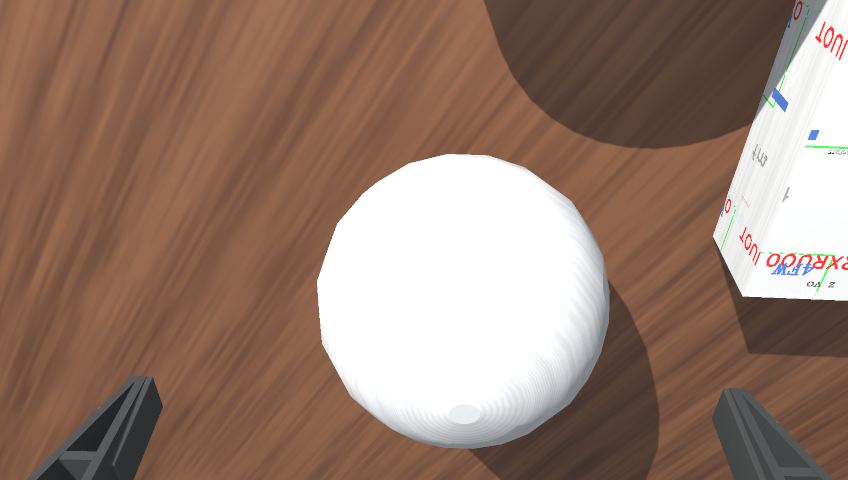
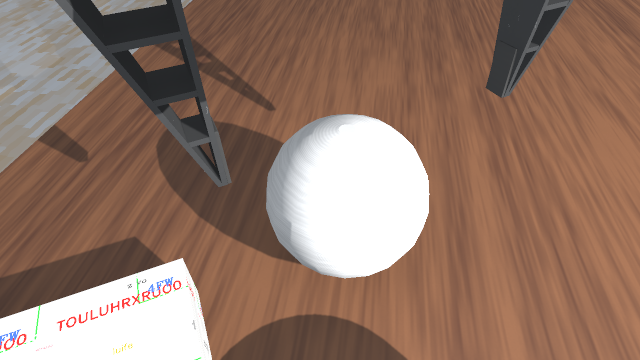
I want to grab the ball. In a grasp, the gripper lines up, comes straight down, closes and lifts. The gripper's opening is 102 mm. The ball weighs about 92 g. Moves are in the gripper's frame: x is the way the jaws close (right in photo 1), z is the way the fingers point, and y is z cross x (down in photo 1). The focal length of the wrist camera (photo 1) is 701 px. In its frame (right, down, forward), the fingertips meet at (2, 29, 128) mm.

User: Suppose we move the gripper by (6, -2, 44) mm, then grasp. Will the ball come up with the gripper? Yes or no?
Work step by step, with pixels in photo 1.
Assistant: Open fingertips: (243, 239) and (687, 246)
Their height above the table: 26 mm
Way in: clear.
The fingers overlap it by 39 mm from their tips.
Width at the pads: 64 mm
Once gripped, the pads press on it about 20° from head-on.
Weight: about 92 g
Center of mass: (461, 298), 12 mm horizontally from the middle of where it's gripped
The pads can hold that.
Answer: Yes

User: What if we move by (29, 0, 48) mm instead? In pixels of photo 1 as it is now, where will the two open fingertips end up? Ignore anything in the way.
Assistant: (347, 236) and (780, 243)

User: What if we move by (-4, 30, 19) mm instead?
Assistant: (198, 415) and (641, 424)
